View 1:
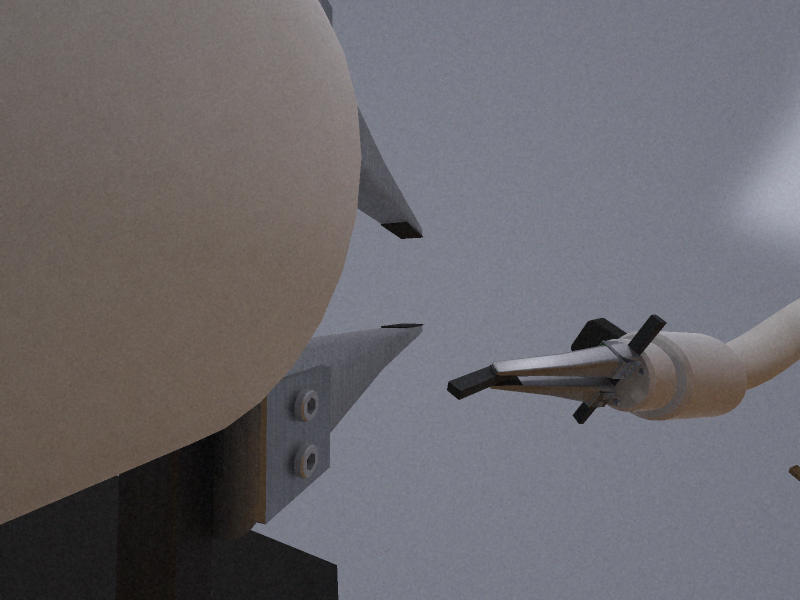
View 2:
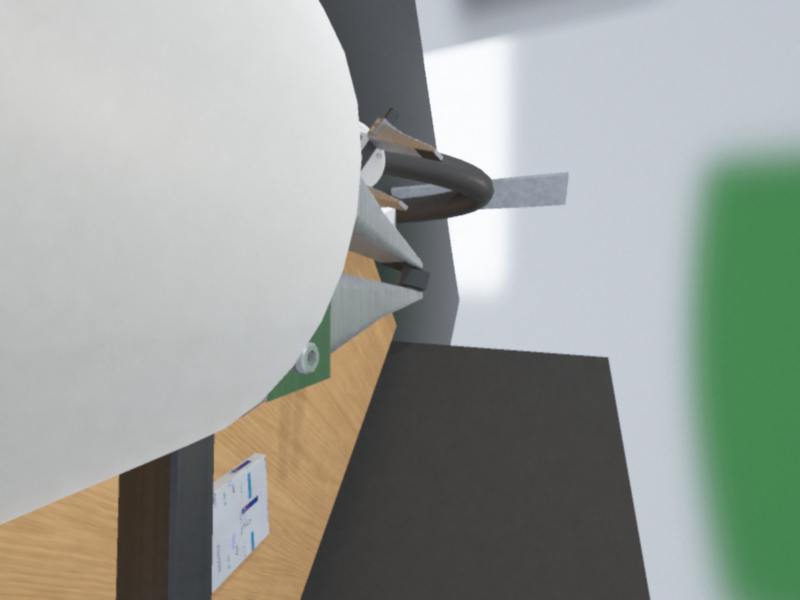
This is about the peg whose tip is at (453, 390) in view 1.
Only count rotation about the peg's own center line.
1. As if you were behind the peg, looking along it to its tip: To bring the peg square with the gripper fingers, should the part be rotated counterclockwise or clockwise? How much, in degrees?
13° counterclockwise
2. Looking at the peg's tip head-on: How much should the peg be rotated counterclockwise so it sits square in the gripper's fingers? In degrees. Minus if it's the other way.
-13
